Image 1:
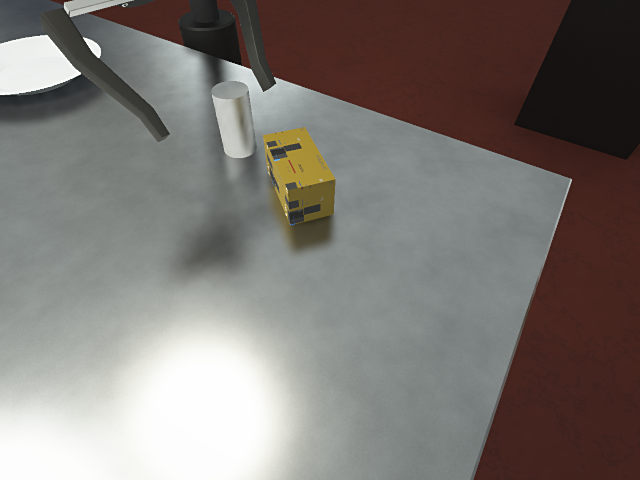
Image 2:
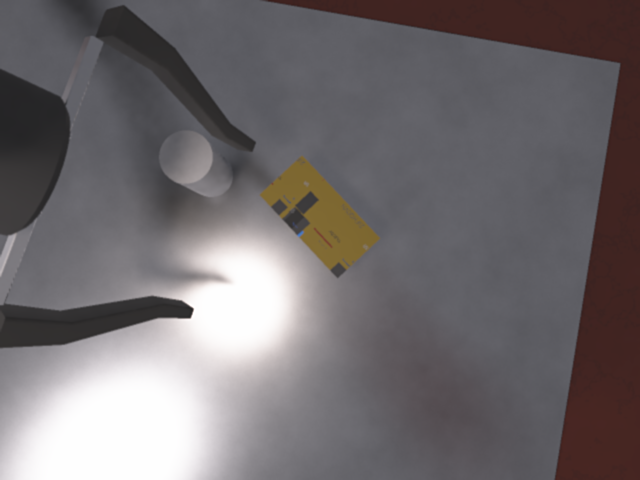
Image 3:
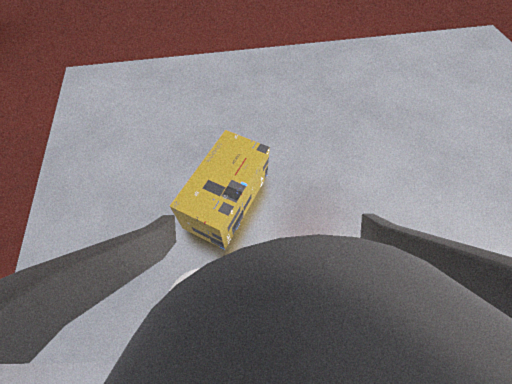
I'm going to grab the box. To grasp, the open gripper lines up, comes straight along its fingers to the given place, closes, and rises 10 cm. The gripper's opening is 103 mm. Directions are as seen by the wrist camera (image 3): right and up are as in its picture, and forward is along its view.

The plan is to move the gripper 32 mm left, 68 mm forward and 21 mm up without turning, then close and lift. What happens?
It's held firmly, and lifts cleanly.

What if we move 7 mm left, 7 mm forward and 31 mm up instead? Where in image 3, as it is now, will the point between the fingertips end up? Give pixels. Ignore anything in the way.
(256, 174)

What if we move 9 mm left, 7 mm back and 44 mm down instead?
(252, 314)
